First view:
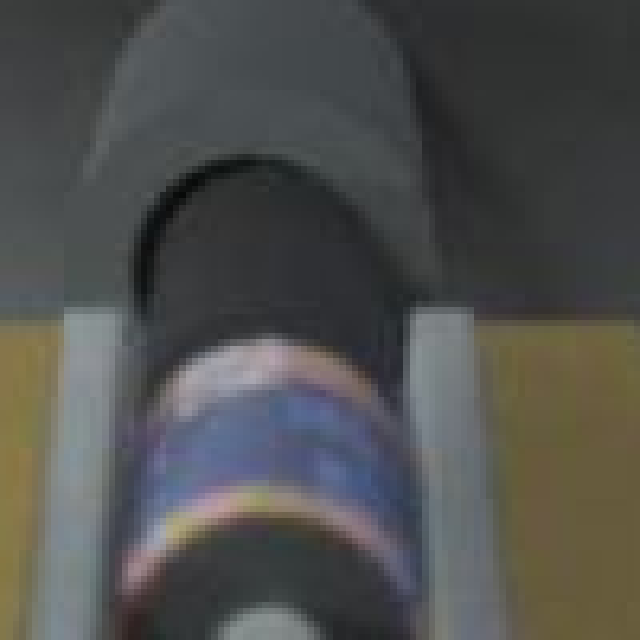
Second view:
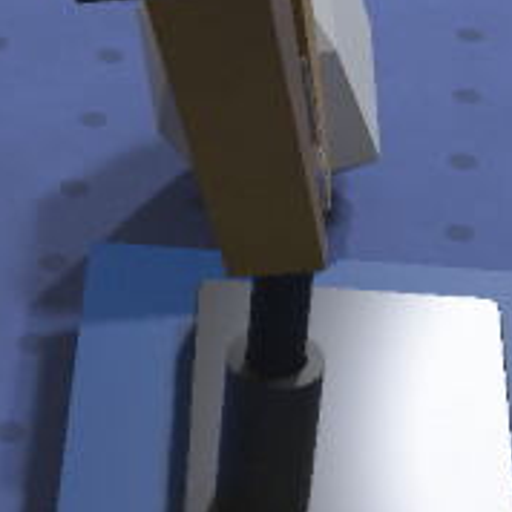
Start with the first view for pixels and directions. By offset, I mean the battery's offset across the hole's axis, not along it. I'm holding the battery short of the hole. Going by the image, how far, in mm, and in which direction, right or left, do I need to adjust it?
1 mm, left

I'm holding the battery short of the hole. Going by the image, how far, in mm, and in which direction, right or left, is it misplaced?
1 mm, right
